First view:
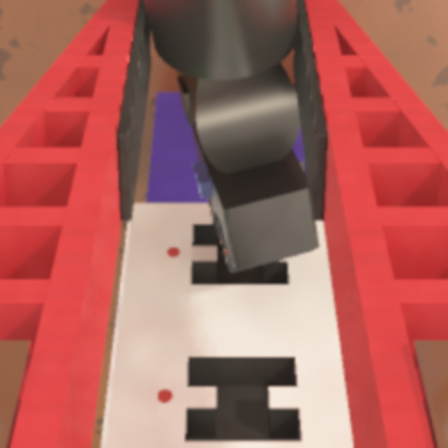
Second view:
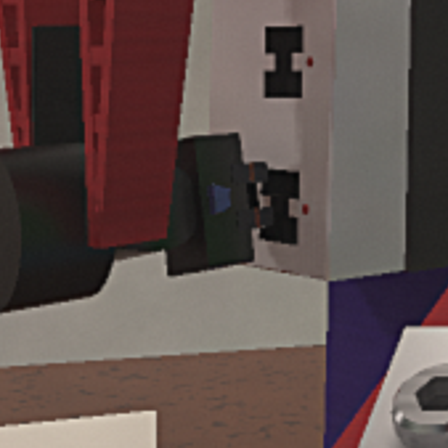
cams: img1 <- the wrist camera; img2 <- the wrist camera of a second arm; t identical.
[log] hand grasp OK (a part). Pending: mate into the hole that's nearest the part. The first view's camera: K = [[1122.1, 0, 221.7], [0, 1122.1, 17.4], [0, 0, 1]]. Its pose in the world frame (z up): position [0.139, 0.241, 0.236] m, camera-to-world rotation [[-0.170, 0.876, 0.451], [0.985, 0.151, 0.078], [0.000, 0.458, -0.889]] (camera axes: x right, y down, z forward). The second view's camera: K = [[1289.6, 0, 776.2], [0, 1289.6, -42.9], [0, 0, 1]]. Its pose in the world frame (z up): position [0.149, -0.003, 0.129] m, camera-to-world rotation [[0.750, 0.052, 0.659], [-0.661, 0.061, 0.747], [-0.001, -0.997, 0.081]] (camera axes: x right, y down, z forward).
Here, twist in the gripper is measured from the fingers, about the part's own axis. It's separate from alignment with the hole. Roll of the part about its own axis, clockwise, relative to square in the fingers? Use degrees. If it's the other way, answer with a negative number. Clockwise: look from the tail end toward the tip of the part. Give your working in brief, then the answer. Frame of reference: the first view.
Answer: Across its tip, its midline runs from (222, 248) to (301, 227)
Square in the fingers, that would run from (222, 243) to (302, 232)
So it's rolled about 12° counterclockwise
=> -12
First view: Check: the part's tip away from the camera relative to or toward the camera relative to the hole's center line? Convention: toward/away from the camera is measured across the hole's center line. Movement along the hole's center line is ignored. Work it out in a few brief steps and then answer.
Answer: The first view: tip at (262, 237), hole at (239, 253)
The second view: tip at (250, 198), hole at (279, 206)
Let g be the gap along the axis, d the offset away from the first view's camera, and s the offset to the right in the first view
s ≈ 3.4 mm
In the first view it looks 2.3 mm out along the axis: 0.78 g + 0.63 d - 0.01 s = 2.3
In the second view it looks -2.1 mm across the axis (down is positive): 0.99 d - 0.15 s = -2.1
Solving: g = 4.3 mm, d = -1.6 mm
=> Toward
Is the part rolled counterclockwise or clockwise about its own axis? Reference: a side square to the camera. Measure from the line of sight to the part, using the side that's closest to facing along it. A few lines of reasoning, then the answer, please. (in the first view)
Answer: Across its tip, its midline runs from (222, 248) to (301, 227)
Square to the camera, that would run from (222, 245) to (302, 230)
So it's rolled about 8° counterclockwise
=> Counterclockwise
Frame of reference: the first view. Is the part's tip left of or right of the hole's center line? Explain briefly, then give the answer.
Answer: Tip at (262, 237), hole at (239, 253)
Gap along the axis ≈ 4.4 mm
Pushed straight in, it lands at (261, 260)
Its miss has a component of 22.4 px right
Scale that way ≈ 6.53 px/mm
Offset = 22.4 / 6.53 = 3.4 mm
=> Right
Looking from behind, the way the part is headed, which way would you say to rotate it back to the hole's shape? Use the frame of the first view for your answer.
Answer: Clockwise.
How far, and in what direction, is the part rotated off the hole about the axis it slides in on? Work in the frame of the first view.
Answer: 12 degrees counterclockwise
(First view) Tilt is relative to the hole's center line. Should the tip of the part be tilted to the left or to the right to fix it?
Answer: The tip should be tilted to the left.
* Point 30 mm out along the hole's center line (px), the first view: (241, 85)
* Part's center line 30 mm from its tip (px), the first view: (231, 65)
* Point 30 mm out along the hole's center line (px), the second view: (129, 220)
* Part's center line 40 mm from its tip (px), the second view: (57, 222)
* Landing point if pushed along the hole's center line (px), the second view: (270, 196)
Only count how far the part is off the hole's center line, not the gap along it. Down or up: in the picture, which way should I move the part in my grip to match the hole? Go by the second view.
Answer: down
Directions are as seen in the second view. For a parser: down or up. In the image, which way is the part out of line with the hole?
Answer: up
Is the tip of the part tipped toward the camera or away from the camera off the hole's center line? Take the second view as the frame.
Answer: Away
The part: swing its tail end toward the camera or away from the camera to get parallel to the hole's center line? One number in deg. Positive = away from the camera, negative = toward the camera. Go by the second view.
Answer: 9
